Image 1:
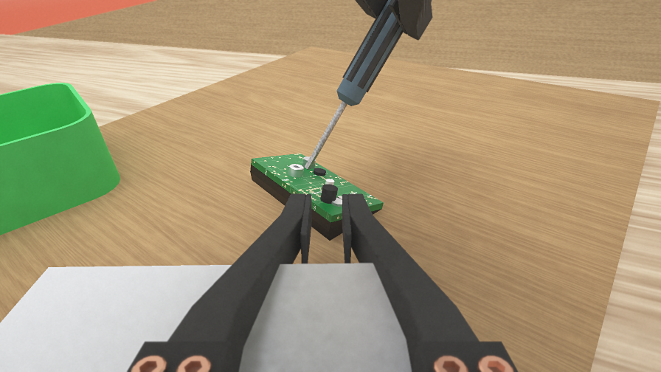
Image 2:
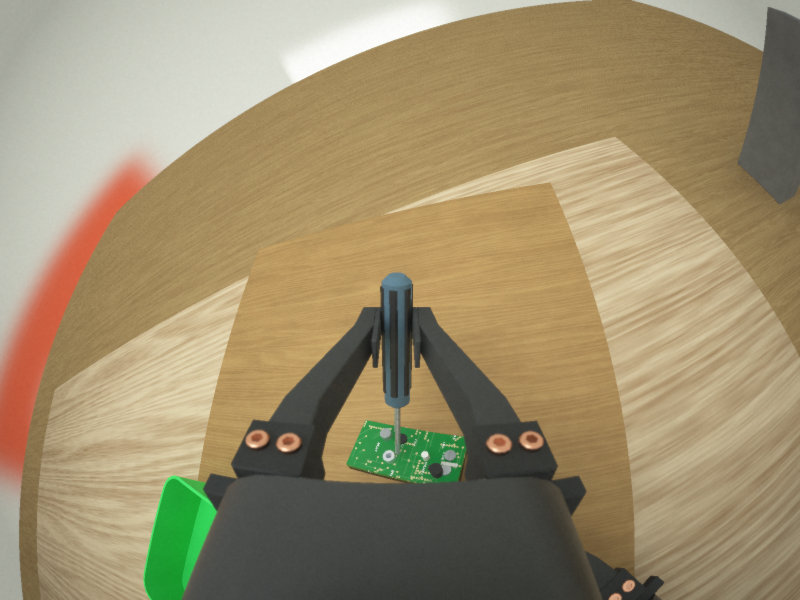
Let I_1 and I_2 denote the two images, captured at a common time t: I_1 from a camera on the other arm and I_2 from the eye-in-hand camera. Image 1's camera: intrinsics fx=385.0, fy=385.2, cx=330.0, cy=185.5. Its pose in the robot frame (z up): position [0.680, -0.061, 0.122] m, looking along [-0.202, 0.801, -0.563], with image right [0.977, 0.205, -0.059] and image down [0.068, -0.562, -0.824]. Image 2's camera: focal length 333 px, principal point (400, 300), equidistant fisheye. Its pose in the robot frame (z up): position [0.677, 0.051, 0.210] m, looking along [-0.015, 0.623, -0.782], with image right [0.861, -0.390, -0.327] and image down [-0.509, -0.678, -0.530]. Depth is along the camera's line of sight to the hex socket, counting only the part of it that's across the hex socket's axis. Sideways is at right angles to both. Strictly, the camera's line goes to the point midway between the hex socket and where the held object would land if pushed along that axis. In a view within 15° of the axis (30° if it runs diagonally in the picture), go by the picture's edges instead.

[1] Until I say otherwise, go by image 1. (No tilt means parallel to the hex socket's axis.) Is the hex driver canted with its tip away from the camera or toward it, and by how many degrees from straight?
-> Tip toward the camera, 8°
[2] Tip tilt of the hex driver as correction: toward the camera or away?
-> As correction, the tip should be tilted 8° away from the camera.
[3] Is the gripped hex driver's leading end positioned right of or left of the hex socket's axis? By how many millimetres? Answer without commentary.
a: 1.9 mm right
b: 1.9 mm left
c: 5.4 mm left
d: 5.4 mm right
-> d
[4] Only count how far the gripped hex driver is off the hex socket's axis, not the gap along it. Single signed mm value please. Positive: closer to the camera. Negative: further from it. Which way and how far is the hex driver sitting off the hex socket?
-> 2.5
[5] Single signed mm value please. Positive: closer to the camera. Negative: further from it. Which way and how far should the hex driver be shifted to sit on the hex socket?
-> -2.5
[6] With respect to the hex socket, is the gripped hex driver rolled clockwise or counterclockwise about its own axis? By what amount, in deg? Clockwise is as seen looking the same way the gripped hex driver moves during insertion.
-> Unclear from this view: somewhere between 26 degrees clockwise and 26 degrees counterclockwise. I'd look again from closer, or from another side.
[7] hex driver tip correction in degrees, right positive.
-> 21
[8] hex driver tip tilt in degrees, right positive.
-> -21
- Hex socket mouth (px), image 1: (296, 166)
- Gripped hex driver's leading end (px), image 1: (306, 168)
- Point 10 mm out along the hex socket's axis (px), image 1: (299, 148)
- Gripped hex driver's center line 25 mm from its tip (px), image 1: (330, 127)
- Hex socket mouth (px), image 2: (388, 455)
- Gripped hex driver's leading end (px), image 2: (397, 453)
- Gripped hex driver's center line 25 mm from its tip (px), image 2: (397, 423)
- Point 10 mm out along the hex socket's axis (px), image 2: (383, 448)
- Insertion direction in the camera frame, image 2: [0.25, 0.75, 0.61]
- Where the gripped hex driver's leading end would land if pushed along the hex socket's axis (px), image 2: (397, 453)
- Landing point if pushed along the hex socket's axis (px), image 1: (306, 169)
